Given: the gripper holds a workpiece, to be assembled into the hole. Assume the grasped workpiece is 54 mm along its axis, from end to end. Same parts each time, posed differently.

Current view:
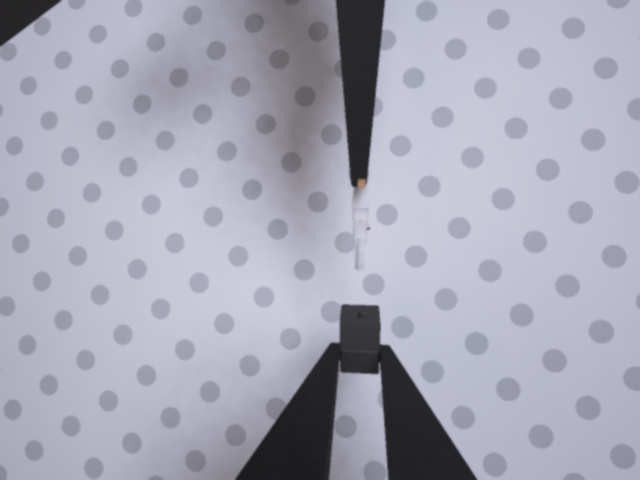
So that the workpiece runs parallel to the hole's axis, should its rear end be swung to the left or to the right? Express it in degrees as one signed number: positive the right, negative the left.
0
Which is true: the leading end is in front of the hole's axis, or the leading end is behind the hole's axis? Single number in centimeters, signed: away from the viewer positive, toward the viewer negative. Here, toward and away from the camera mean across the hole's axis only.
0.64
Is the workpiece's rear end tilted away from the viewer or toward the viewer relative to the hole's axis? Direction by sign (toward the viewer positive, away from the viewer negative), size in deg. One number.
-6
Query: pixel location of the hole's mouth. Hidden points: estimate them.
[360, 314]
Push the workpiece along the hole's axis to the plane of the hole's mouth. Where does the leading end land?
[359, 306]
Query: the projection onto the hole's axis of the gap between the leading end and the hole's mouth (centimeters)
1.79

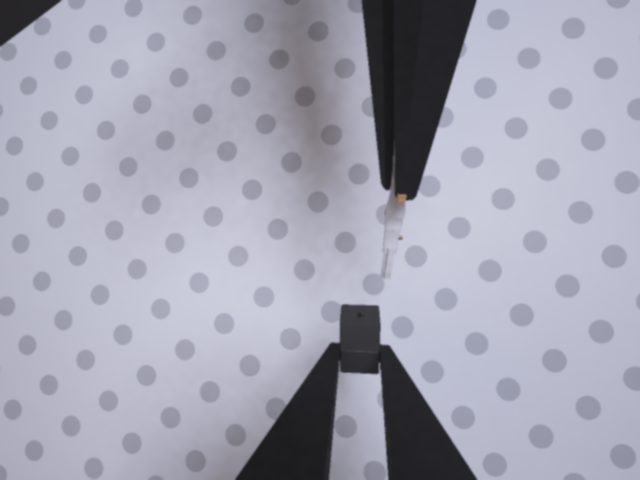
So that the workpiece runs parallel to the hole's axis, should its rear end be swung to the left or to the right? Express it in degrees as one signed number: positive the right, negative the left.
-5
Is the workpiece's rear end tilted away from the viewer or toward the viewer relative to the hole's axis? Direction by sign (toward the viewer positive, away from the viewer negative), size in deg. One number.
3
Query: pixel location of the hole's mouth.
[360, 314]
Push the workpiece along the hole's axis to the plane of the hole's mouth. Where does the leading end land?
[384, 314]
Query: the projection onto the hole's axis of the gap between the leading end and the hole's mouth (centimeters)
1.72

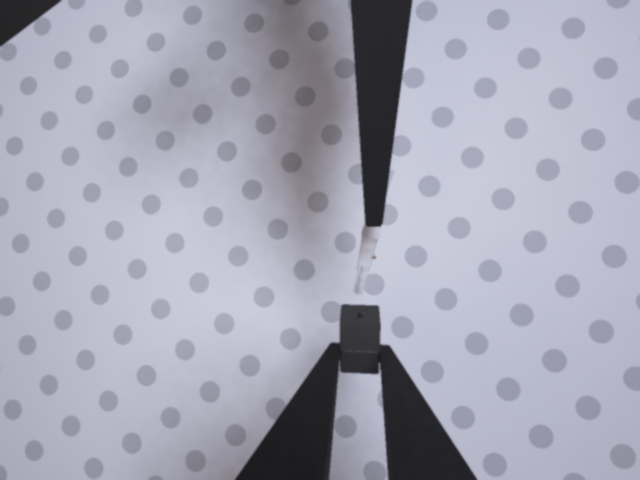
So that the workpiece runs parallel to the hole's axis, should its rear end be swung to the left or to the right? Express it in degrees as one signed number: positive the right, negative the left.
-10
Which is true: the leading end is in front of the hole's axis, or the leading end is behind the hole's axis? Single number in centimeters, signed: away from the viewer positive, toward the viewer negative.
0.55
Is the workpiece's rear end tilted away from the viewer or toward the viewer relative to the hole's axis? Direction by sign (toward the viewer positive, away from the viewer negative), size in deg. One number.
1
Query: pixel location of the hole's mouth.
[360, 314]
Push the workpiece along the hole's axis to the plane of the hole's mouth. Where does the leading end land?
[358, 307]
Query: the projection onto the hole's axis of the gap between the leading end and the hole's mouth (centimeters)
0.73

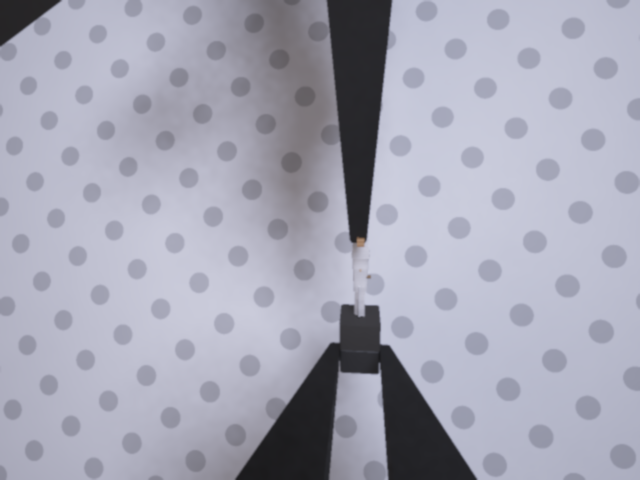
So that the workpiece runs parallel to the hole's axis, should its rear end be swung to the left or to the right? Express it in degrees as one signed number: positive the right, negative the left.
0
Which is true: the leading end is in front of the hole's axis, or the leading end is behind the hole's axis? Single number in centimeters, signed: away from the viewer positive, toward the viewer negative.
0.00
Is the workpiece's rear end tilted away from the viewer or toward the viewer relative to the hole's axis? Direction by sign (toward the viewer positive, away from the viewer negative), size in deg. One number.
0
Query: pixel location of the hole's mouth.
[360, 314]
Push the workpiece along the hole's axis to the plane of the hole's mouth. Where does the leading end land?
[360, 314]
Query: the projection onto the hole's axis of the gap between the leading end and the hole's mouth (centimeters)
0.01

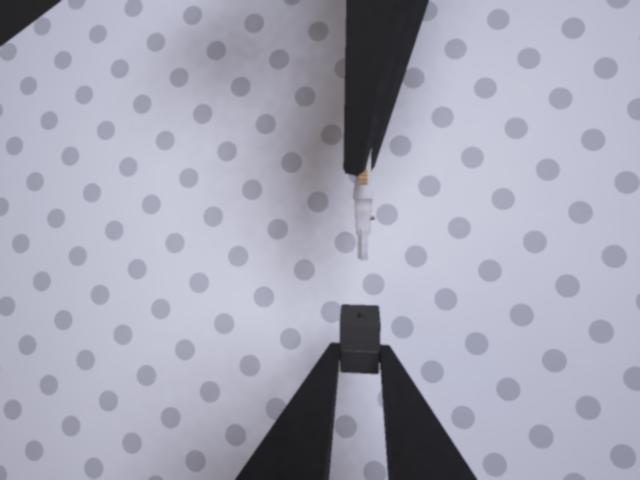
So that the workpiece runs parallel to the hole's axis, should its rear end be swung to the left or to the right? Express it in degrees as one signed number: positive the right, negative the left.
1
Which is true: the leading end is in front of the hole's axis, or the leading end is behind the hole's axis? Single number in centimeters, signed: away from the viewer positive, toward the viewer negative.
-0.07
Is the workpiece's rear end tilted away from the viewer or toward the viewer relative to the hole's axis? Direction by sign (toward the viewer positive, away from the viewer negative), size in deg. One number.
10
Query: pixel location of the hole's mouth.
[360, 314]
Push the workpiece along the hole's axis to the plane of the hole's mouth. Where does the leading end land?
[362, 315]
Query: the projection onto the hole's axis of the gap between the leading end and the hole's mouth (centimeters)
2.61

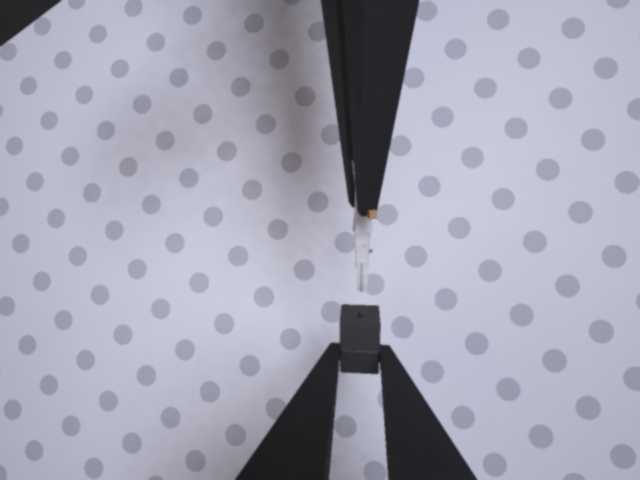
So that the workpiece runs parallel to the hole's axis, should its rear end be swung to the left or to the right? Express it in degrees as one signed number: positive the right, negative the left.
0
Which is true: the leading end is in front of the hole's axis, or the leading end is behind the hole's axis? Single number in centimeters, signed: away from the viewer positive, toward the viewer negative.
0.25
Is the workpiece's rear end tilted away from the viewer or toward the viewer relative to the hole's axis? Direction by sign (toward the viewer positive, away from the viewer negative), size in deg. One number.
2
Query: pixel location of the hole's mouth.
[360, 314]
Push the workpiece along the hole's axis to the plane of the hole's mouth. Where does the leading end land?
[361, 311]
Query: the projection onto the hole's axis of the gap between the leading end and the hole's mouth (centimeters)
1.01

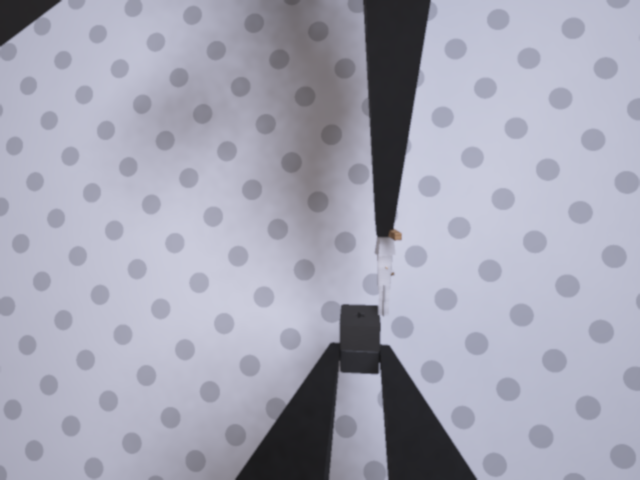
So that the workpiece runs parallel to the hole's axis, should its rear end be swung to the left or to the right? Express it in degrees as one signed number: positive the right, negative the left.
0
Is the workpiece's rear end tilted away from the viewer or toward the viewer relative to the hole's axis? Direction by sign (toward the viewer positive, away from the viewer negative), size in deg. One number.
-5
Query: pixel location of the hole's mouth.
[360, 314]
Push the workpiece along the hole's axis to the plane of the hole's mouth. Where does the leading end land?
[383, 314]
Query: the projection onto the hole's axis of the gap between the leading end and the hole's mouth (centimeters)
0.03
